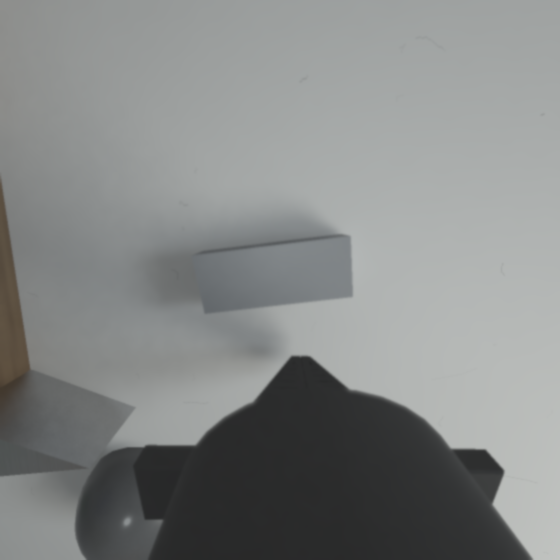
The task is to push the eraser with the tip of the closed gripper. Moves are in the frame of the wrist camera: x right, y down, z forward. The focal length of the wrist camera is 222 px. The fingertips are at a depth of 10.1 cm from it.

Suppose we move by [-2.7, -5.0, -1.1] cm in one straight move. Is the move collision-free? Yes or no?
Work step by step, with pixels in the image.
Path of the gripper's tip: [300, 368] to [236, 256]
Height above the table: 0.9 cm to 0.6 cm
After 2.8 cm, a finger hits the eraser at [255, 306].
Answer: No
